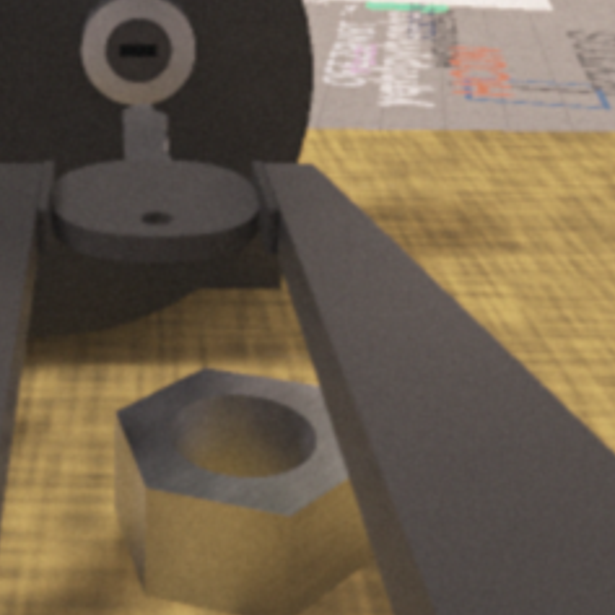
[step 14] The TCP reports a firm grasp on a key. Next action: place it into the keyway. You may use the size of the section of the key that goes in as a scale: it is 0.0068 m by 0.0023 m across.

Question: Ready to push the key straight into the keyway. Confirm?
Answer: Yes. It's lined up and straight, so push it straight in.
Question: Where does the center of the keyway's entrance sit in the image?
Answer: (138, 50)
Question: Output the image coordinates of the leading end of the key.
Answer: (144, 111)
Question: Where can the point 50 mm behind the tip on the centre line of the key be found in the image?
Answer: (157, 238)
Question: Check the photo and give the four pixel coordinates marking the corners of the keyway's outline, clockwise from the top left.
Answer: (119, 44), (157, 44), (157, 57), (119, 57)
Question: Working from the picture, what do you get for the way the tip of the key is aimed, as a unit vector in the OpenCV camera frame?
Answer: [0.00, -0.34, 0.94]
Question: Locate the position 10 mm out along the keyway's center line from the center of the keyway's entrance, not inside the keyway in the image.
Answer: (139, 64)
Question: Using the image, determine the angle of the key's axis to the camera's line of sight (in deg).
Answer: 17.4°
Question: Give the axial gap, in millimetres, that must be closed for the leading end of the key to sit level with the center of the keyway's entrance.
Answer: Hard to tell from nearly end-on: about 34 to 57 mm. A look from the side would help.
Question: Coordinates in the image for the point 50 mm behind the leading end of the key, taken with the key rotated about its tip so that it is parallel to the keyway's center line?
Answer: (157, 238)
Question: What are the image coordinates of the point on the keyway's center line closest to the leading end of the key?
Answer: (144, 111)
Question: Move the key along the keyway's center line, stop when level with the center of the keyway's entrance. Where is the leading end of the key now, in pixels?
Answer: (138, 50)
